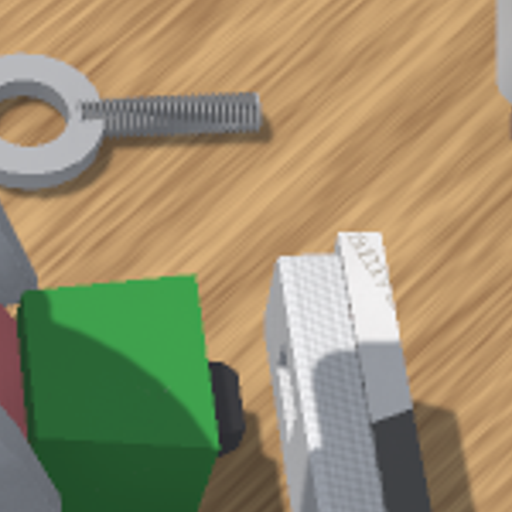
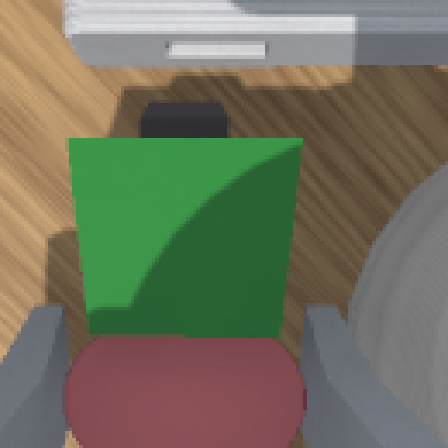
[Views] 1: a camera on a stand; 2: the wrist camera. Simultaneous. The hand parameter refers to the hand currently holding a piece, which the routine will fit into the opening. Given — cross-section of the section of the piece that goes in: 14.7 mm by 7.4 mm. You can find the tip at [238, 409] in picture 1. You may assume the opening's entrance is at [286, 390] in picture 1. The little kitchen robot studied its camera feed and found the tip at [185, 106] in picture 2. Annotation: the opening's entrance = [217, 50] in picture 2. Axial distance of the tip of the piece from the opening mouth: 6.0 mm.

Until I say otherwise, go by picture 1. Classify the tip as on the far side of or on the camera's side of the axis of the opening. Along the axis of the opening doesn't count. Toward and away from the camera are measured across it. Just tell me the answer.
far side

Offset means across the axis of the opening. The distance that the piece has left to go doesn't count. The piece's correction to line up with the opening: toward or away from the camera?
Toward

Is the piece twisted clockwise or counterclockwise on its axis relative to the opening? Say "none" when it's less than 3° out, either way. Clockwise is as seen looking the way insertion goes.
none

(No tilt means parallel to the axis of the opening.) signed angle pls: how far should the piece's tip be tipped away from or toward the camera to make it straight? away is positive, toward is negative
-3.7°

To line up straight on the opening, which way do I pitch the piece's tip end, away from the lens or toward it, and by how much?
Toward the lens, 3.7°

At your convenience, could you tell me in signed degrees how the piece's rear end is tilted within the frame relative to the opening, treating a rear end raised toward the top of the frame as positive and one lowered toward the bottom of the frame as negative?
+2.6°

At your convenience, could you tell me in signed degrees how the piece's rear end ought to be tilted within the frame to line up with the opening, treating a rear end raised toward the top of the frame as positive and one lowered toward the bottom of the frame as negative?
-2.6°

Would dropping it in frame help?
No

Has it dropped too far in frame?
Yes
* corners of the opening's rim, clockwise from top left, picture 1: [283, 339], [295, 415], [289, 441], [277, 366]
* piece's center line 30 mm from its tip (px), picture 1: [66, 405]
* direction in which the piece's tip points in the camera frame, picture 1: [0.99, 0.03, 0.10]
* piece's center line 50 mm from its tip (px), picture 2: [184, 402]
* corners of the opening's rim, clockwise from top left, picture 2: [165, 43], [270, 43], [265, 56], [167, 57]
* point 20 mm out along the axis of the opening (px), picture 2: [216, 185]
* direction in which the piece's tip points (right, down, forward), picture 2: [0.00, -1.00, -0.06]
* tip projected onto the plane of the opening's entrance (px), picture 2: [185, 69]
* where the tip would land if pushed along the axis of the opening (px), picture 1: [273, 408]

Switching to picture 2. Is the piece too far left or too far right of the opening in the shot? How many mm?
Left, 5 mm
